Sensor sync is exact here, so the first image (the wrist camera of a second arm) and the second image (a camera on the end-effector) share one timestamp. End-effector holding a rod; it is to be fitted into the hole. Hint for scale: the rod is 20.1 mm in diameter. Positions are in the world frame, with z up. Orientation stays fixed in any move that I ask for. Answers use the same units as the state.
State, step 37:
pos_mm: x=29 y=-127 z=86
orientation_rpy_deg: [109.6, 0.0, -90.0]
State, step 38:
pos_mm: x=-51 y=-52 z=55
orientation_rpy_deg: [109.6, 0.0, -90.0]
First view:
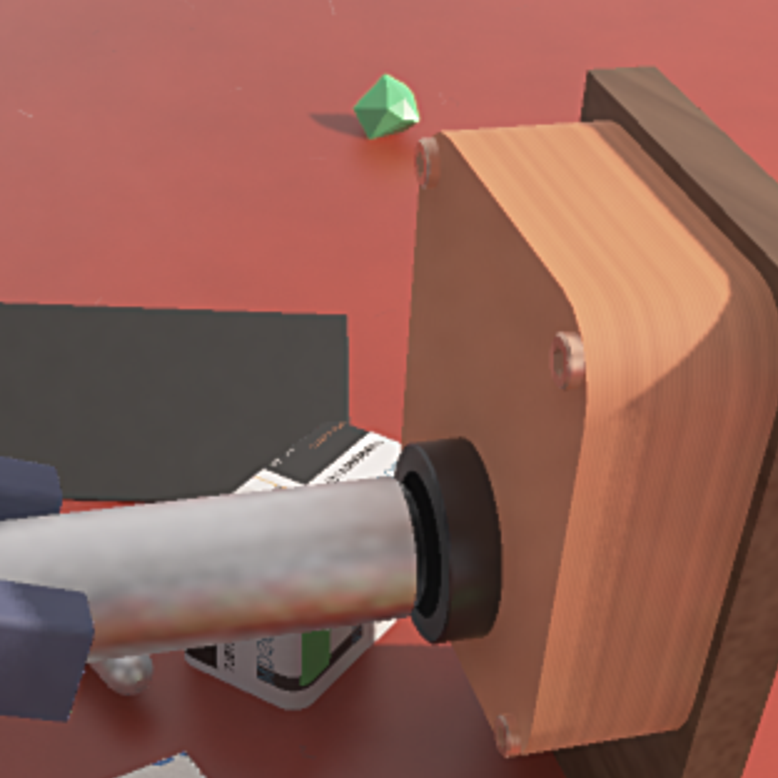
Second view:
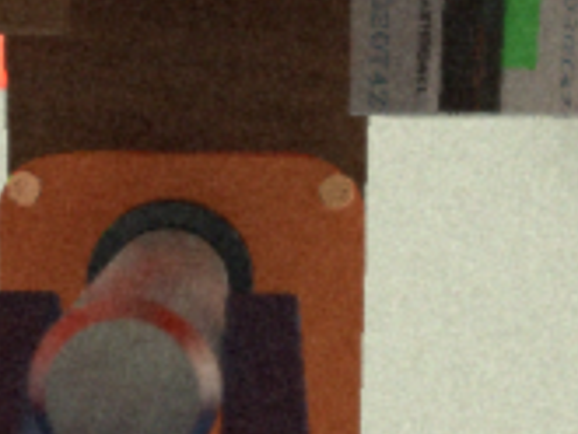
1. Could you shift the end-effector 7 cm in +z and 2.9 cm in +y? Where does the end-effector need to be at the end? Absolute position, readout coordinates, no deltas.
x=-51 y=-23 z=125
